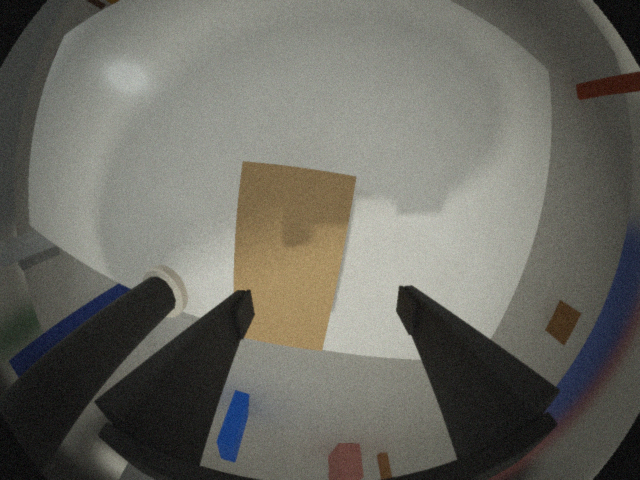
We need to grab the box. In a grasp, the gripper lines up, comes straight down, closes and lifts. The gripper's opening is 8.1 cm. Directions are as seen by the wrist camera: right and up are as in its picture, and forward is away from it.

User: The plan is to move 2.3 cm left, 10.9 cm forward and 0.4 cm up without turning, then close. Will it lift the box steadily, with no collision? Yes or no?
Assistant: No

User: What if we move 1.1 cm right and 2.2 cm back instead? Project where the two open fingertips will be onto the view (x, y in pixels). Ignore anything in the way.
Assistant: (261, 315) and (431, 307)

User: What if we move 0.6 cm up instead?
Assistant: (252, 292) and (397, 288)

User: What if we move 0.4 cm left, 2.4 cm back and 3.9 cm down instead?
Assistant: (239, 382) and (397, 381)

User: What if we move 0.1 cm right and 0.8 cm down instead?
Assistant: (255, 315) and (397, 311)
